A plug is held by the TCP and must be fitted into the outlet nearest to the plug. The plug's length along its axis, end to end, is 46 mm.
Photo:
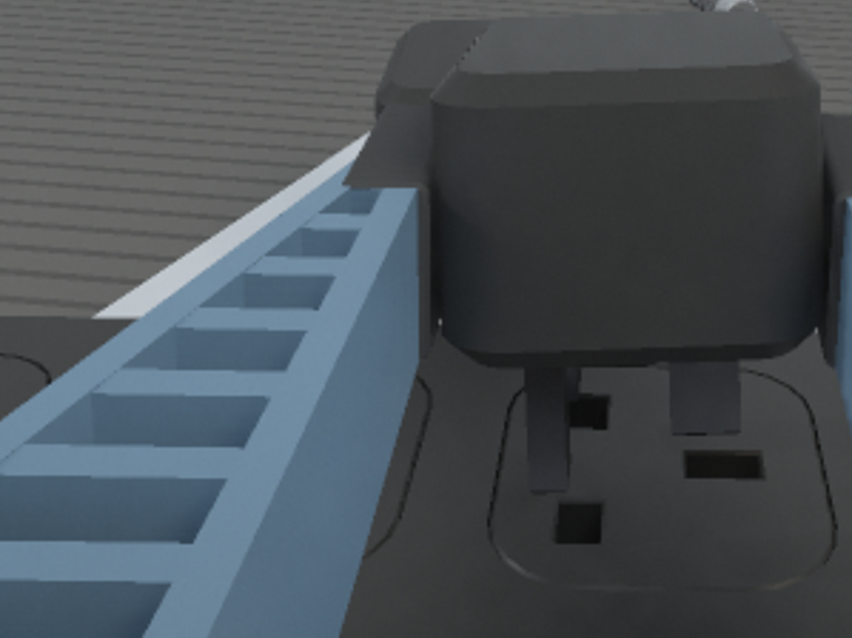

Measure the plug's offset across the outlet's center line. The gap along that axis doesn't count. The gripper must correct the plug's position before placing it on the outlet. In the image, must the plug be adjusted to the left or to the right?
To the right
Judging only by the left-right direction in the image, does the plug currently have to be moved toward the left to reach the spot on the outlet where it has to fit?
No
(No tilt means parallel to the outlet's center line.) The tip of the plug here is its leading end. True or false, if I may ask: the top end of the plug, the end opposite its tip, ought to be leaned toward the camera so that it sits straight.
True
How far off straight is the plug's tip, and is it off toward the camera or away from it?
8°, toward the camera
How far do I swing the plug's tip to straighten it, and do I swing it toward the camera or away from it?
8°, away from the camera
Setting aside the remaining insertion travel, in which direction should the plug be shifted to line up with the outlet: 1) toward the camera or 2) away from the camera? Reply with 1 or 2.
2
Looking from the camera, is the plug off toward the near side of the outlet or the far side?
Near side
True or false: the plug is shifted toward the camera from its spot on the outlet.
True
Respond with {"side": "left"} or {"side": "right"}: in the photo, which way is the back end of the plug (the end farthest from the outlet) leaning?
{"side": "left"}
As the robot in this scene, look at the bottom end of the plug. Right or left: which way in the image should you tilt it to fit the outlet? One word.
left
